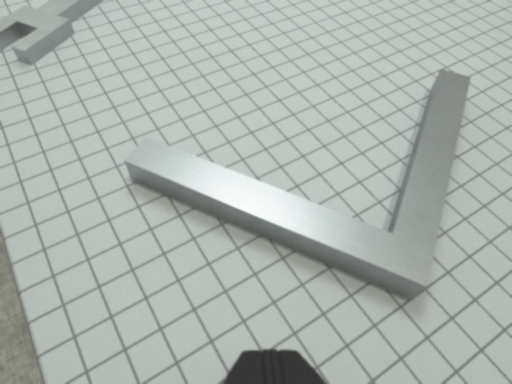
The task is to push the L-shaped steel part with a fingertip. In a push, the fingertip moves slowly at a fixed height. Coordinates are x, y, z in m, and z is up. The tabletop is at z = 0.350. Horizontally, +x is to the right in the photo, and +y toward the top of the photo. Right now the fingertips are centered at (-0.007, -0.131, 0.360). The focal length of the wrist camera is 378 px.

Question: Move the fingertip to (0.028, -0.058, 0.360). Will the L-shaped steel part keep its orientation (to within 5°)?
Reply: Yes.

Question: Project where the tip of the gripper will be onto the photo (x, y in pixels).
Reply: (340, 189)

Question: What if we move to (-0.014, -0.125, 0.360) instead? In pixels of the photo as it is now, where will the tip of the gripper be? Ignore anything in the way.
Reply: (249, 337)
